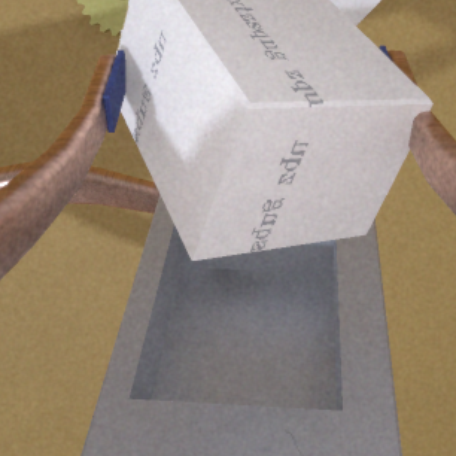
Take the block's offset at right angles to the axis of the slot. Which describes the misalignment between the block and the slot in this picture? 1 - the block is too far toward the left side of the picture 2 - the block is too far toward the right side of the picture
1

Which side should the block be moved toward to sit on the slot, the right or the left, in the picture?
right

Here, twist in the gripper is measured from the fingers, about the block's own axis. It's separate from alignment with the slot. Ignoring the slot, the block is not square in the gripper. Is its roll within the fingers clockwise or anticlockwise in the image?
Anticlockwise

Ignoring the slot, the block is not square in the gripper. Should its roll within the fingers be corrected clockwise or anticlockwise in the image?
Clockwise

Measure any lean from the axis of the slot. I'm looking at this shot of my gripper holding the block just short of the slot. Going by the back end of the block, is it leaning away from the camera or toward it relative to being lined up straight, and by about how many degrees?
Toward the camera, 2°

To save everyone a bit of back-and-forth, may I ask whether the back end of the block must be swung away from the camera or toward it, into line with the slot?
Away

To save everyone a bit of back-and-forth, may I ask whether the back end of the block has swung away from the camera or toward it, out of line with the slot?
Toward

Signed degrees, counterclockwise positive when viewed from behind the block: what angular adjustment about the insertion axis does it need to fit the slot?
-31

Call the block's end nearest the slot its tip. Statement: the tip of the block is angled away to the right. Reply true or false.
false

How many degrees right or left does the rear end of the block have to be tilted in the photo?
18° left.

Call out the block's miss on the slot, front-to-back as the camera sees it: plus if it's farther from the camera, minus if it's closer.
+2.0 mm
